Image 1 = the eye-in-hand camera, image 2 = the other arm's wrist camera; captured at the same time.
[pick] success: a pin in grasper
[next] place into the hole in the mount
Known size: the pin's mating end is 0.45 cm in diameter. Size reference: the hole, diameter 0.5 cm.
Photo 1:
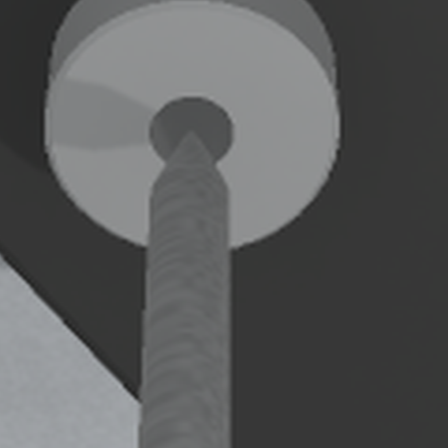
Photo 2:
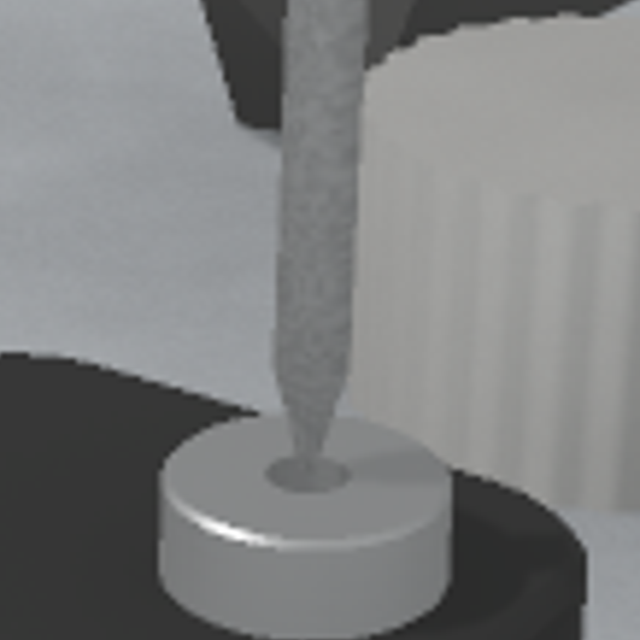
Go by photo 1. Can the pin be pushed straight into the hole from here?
Yes. It's lined up and straight, so push it straight in.
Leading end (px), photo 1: [191, 136]
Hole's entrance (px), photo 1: [191, 133]
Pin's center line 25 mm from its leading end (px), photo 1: [185, 389]
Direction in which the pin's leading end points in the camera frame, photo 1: [0.00, -0.46, 0.89]
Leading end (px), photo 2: [307, 471]
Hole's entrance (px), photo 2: [307, 474]
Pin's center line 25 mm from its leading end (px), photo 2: [323, 78]
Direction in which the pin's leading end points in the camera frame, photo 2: [-0.03, 0.91, 0.42]
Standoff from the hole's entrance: 0.2 mm
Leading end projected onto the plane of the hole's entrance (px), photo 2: [306, 473]
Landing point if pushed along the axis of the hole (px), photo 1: [191, 134]
